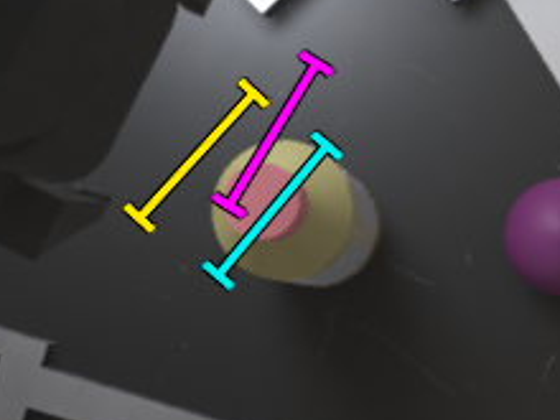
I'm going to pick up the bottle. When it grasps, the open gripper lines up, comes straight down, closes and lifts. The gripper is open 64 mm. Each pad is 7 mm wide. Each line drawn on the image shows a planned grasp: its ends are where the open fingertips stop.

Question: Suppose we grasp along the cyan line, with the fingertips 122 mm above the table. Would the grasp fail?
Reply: No.
